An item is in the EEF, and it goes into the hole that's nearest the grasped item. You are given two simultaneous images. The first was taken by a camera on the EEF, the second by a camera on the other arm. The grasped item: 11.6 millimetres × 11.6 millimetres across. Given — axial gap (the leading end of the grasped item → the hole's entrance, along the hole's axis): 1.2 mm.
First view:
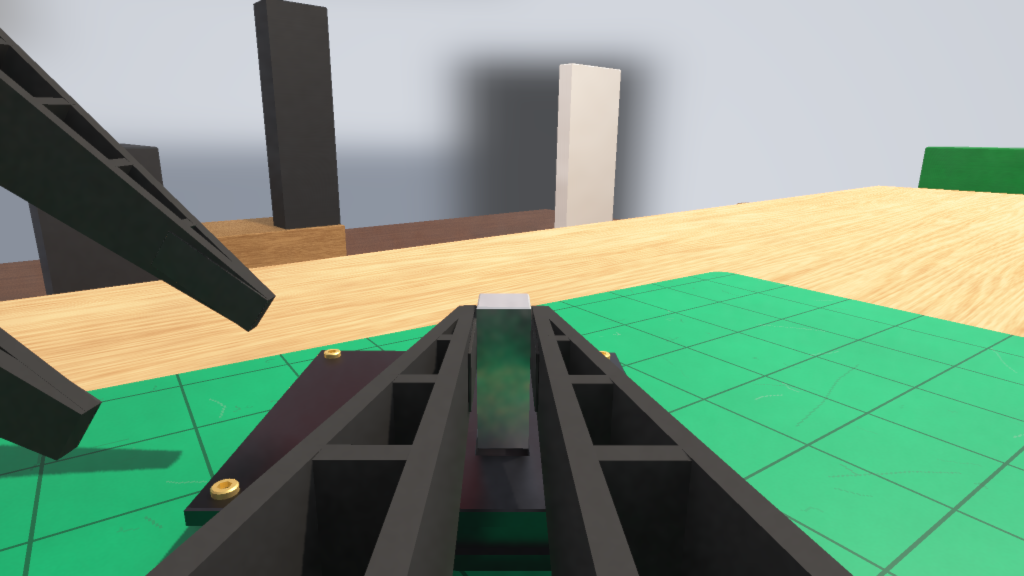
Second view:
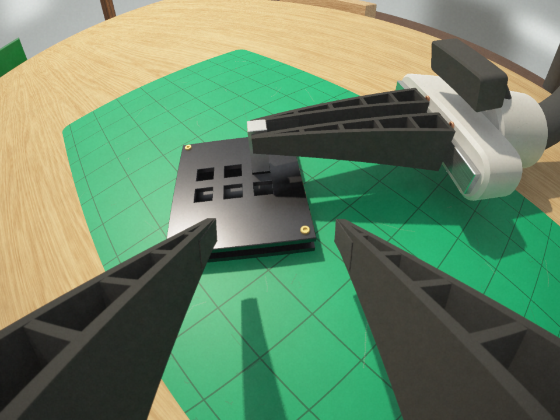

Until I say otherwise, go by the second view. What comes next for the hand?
It's lined up and straight, so slide it straight in.
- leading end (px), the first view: (503,436)
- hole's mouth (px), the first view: (502,441)
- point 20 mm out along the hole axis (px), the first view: (503,363)
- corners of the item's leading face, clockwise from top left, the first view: (479,425), (526,425), (528,449), (477,449)
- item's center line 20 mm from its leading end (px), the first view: (503,358)
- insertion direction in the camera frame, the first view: [-0.01, 0.97, 0.25]
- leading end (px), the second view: (260,166)
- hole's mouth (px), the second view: (260,167)
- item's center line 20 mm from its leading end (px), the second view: (258,143)
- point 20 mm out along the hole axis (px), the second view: (258,144)
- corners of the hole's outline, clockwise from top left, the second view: (251,162), (268,161), (270,172), (252,174)
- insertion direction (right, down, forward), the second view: [0.02, 0.64, 0.77]
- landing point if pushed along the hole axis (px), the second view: (260,167)
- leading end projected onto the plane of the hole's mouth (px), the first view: (503,441)
